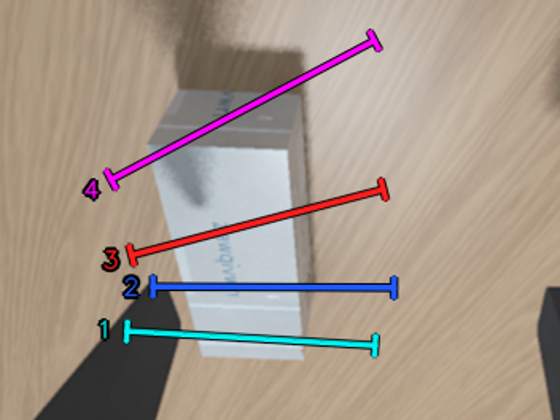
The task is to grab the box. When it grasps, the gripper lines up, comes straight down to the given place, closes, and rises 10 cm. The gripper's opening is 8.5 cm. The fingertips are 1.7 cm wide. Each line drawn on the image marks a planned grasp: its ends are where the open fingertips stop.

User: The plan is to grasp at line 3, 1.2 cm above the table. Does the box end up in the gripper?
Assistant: Yes.
